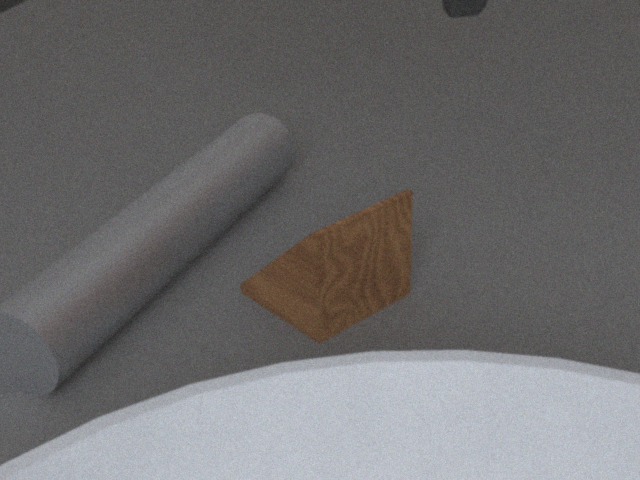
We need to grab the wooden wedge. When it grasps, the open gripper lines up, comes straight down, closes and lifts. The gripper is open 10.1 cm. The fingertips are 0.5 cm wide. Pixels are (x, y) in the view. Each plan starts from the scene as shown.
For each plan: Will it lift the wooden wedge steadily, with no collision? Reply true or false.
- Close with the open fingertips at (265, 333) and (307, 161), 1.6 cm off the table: false
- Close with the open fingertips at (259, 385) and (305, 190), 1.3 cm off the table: false
